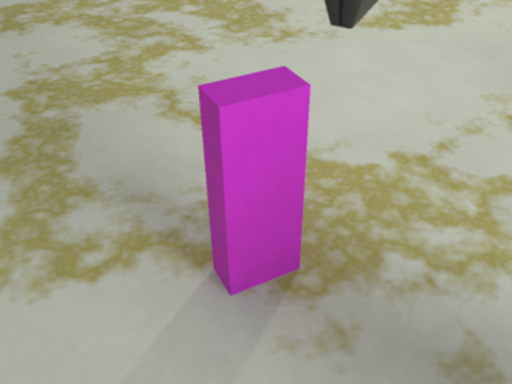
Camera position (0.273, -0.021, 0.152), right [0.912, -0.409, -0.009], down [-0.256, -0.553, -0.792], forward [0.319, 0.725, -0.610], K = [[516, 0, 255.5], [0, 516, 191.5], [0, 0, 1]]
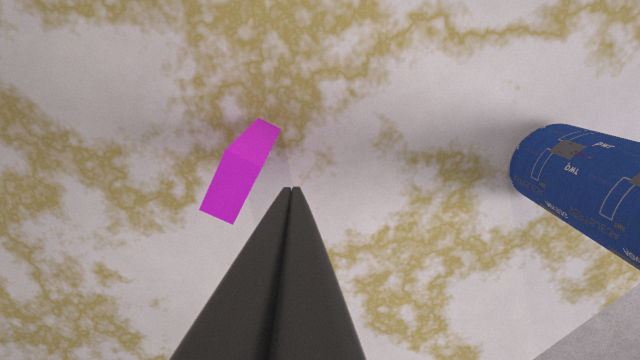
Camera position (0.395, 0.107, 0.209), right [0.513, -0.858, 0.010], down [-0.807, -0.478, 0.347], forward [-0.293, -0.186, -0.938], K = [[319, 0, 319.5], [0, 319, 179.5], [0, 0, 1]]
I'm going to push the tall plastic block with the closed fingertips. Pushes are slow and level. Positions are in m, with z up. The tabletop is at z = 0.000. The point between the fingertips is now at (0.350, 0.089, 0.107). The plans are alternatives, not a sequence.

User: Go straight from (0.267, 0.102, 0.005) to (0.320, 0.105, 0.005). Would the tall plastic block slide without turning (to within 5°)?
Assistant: No

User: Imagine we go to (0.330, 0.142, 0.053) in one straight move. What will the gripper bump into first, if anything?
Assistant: The tall plastic block
